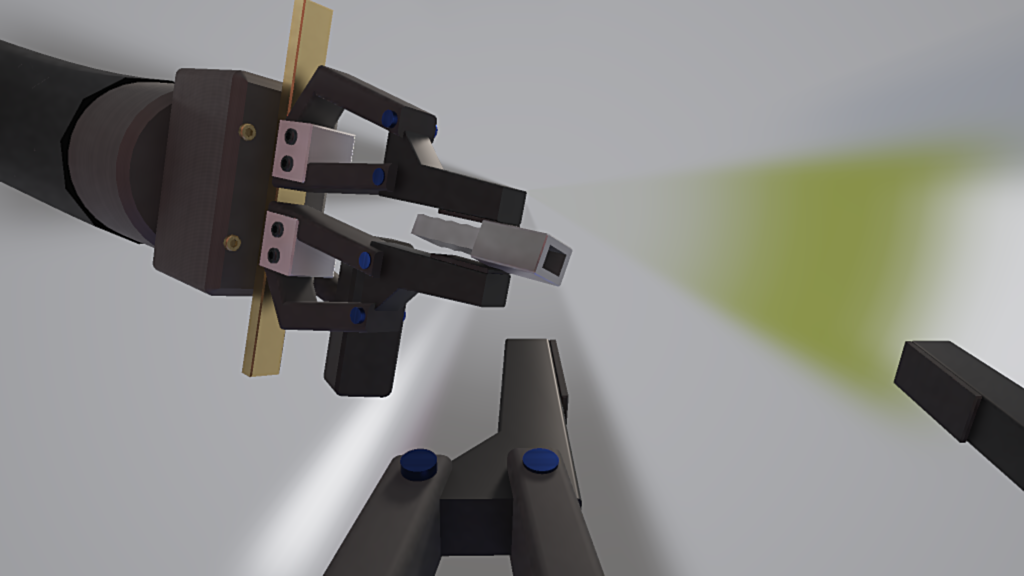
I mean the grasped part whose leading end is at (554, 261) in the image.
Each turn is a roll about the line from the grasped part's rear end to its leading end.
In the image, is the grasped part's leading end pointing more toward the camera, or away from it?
toward
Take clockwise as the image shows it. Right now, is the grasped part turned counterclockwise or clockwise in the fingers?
clockwise
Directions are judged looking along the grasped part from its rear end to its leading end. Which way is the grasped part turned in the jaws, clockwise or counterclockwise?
counterclockwise
